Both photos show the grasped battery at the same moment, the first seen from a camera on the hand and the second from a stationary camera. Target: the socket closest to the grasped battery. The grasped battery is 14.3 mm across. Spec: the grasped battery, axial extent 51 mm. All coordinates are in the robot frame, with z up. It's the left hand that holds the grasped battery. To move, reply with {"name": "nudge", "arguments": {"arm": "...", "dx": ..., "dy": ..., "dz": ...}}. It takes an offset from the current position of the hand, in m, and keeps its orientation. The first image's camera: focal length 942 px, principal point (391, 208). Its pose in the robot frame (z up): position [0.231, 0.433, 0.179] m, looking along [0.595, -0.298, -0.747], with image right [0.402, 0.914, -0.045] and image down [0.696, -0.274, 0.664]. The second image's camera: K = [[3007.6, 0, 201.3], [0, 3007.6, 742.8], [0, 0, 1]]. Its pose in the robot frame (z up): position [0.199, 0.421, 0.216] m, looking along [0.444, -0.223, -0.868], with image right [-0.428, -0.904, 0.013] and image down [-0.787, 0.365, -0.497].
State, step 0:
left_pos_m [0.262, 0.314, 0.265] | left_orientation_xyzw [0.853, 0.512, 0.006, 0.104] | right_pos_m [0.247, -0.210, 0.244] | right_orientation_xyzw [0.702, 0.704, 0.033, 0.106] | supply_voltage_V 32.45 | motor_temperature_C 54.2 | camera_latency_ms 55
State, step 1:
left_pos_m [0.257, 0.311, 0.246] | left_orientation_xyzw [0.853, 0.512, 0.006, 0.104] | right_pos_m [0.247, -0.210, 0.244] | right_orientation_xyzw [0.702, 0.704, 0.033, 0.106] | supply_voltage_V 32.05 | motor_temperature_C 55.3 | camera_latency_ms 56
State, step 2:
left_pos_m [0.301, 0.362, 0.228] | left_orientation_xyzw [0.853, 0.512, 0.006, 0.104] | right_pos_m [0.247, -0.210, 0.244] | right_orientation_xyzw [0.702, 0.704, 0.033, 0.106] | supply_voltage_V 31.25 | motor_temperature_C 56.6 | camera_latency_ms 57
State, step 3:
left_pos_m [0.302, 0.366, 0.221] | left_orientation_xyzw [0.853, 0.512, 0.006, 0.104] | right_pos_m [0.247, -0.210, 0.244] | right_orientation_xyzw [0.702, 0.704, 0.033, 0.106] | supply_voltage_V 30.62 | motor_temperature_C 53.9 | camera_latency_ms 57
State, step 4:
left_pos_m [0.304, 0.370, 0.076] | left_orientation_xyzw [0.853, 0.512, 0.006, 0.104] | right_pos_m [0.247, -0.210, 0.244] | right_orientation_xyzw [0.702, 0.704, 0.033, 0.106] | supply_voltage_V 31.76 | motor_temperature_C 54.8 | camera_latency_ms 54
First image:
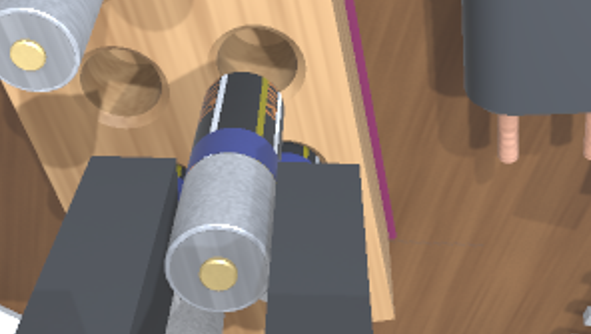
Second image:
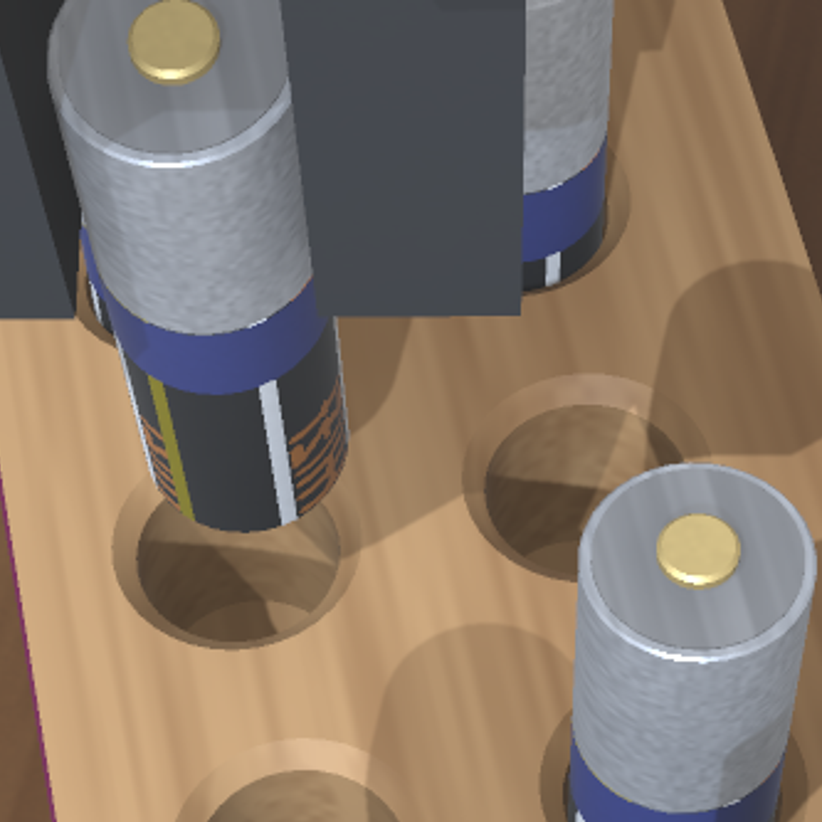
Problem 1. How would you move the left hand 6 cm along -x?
{"name": "nudge", "arguments": {"arm": "left", "dx": -0.060, "dy": 0.000, "dz": 0.000}}
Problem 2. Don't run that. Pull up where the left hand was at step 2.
[0.301, 0.362, 0.228]
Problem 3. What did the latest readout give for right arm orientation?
[0.702, 0.704, 0.033, 0.106]
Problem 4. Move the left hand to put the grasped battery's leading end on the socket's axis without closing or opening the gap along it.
{"name": "nudge", "arguments": {"arm": "left", "dx": 0.000, "dy": 0.002, "dz": 0.000}}
